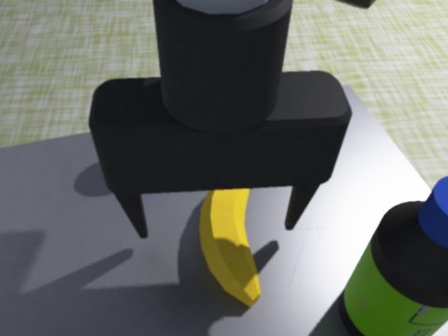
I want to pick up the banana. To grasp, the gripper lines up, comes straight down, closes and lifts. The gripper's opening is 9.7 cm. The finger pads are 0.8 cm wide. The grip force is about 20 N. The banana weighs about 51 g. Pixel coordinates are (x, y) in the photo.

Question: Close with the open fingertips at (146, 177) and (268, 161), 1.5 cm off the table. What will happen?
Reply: The fingers miss it, and close on air.
